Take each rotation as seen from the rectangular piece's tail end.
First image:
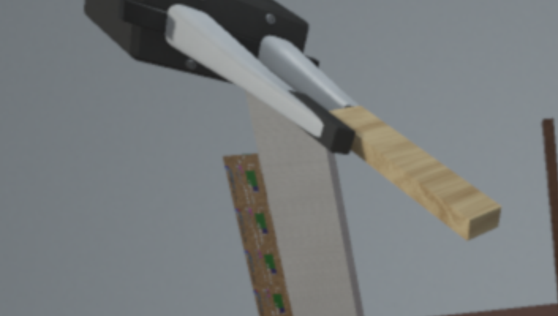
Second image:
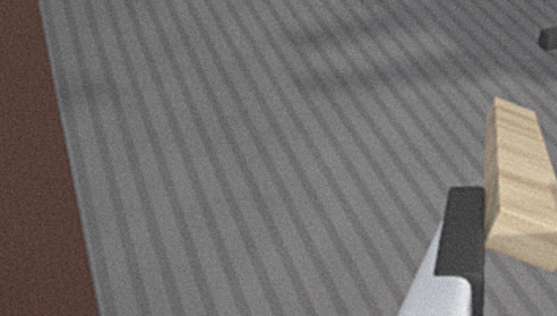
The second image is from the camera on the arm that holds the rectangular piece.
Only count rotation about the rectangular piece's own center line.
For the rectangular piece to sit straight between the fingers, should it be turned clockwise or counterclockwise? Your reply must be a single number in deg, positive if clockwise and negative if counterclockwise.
-22
